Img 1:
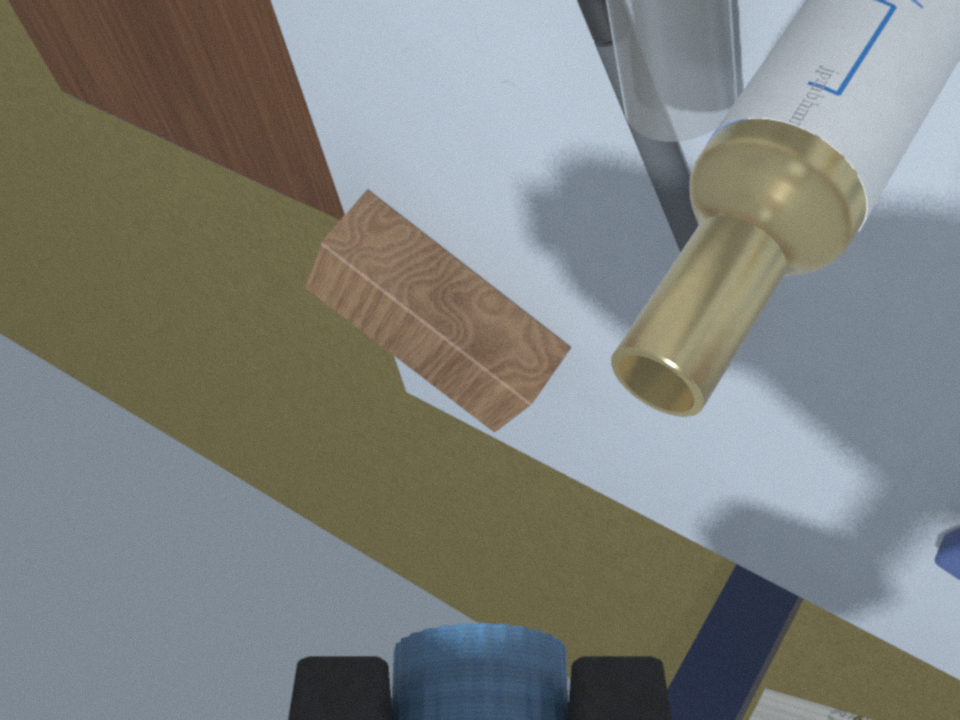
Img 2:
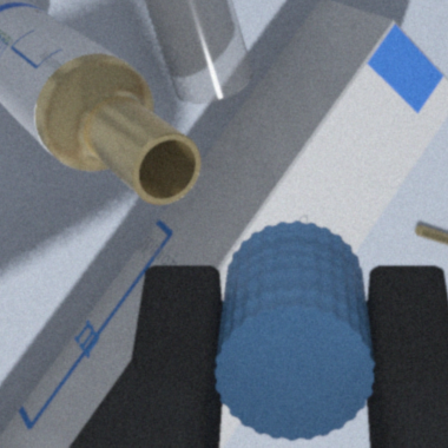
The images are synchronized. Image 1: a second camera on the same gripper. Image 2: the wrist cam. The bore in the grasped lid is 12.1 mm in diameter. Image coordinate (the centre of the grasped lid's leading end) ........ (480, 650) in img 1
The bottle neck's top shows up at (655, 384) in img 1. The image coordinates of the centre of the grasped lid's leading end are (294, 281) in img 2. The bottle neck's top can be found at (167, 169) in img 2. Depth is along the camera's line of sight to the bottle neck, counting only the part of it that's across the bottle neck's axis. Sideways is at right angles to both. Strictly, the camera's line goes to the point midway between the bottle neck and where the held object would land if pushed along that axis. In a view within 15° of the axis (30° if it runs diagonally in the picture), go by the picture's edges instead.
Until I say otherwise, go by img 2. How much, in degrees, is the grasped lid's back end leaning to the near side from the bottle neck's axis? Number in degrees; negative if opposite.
+21
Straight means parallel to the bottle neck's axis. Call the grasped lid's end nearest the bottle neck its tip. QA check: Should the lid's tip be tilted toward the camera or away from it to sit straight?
The tip should be tilted 21° toward the camera.
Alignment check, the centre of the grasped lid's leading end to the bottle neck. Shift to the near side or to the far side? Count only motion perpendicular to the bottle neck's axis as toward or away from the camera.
near side
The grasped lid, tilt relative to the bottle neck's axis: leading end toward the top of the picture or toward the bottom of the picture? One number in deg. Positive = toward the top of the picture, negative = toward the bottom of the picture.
+26
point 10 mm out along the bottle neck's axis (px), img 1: (607, 458)
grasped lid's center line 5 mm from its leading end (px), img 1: (480, 706)
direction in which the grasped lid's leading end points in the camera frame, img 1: [0.00, -0.85, 0.53]
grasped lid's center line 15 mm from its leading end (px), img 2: (294, 371)
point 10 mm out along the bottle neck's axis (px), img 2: (199, 194)
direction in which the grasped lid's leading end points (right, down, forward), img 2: [0.00, -0.31, 0.95]
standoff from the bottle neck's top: 33 mm
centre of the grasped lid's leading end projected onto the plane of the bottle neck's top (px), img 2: (169, 179)
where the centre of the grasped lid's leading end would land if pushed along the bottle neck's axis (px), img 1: (656, 376)
